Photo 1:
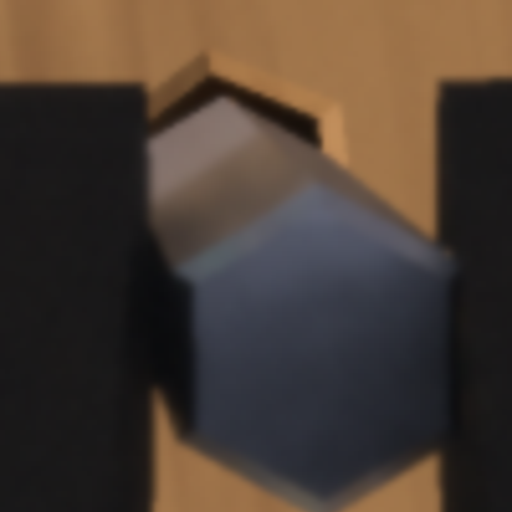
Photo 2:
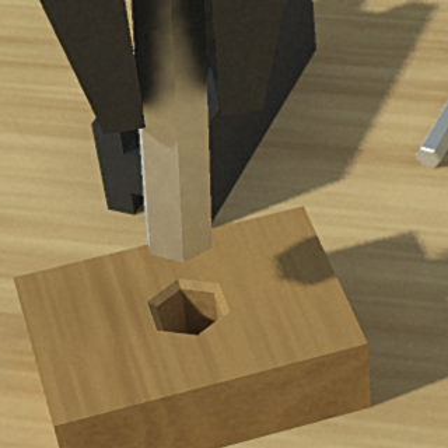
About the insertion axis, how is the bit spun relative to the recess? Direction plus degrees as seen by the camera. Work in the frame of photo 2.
CW 7°
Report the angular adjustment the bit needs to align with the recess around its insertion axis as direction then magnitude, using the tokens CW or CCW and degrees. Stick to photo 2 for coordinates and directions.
CCW 7
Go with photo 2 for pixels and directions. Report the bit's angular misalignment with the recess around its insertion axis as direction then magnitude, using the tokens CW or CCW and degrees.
CW 7
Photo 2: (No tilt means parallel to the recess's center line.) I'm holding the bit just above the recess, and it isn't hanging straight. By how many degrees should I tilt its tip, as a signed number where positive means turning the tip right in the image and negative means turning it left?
5°
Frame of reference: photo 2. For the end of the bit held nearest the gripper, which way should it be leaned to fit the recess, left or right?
left
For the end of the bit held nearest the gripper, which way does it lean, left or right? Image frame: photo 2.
right
